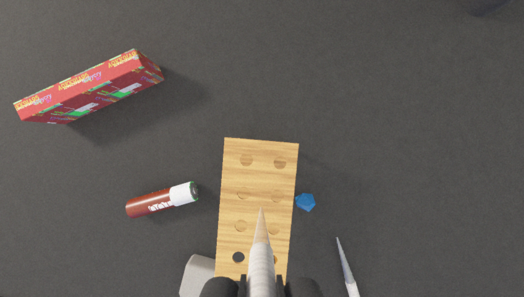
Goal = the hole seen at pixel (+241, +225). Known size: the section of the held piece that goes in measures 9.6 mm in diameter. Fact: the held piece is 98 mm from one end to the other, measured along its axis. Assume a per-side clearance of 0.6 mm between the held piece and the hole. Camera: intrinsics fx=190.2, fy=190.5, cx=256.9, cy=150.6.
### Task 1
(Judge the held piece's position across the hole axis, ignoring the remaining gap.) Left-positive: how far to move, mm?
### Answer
14.2 mm
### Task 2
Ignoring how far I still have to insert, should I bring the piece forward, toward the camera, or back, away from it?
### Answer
I should bring it back.
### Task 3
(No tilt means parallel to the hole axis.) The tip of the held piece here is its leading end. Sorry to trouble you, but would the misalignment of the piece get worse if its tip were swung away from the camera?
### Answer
No
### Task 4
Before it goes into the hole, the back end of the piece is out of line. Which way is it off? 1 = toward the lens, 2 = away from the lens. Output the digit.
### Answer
2
